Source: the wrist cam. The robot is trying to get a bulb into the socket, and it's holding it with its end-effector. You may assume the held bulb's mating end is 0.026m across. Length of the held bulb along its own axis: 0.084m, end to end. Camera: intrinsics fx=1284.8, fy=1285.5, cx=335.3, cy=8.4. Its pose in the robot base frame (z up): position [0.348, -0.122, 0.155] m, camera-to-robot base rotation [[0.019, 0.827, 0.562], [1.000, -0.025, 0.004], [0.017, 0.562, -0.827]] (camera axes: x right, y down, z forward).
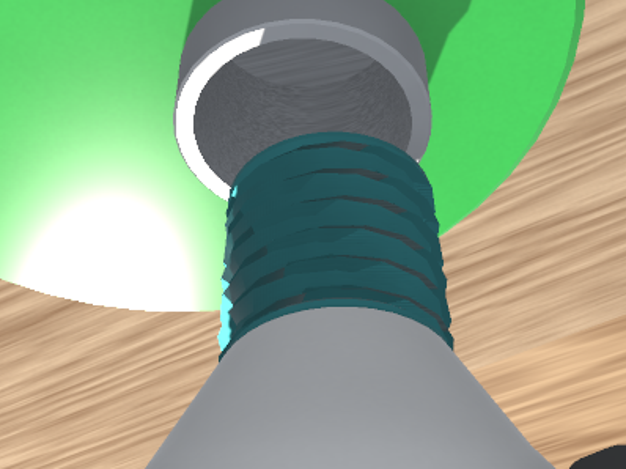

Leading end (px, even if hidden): [330, 199]
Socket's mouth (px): [302, 127]
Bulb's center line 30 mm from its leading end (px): [339, 415]
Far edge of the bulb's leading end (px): [329, 261]
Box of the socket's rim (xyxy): [193, 39, 411, 207]
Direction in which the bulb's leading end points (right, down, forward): [-0.03, -0.64, 0.77]
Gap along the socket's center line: 7 mm
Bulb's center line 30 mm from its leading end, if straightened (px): [334, 399]
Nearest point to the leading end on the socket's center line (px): [302, 167]
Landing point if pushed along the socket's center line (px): [329, 159]

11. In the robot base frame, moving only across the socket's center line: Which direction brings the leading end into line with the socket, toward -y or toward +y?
-y

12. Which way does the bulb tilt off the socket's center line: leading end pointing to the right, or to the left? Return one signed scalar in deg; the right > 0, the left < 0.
-1.0

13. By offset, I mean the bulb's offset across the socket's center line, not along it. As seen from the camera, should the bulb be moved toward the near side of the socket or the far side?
near

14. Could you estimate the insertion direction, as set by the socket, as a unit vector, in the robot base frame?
[0.00, 0.00, -1.00]

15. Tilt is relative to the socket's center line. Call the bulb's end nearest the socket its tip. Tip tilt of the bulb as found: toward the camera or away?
As found, the tip is tilted 5.3° toward the camera.

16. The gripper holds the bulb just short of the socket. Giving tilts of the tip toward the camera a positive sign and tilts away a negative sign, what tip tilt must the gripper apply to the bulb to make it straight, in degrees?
-5.3°

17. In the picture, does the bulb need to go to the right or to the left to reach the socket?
It needs to go to the left.

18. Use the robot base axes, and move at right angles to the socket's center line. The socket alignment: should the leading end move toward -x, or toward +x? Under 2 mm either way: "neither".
-x

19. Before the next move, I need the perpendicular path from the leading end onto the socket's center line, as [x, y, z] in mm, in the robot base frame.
[-5.4, -3.2, 0.0]
